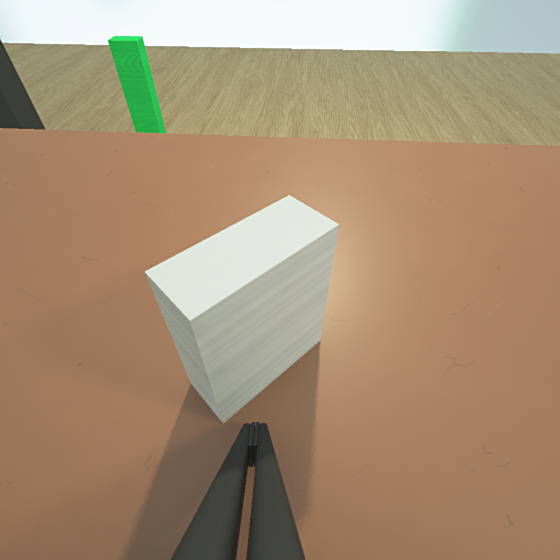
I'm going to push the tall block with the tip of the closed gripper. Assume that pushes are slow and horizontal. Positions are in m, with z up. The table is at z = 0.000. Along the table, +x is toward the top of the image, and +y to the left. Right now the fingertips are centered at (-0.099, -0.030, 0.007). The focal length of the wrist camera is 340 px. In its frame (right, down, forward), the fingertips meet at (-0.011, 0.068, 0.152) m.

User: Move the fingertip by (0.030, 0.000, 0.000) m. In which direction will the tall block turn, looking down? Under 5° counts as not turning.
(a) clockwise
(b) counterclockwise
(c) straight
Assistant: a

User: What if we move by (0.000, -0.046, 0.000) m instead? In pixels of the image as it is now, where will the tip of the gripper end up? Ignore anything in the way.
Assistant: (358, 431)
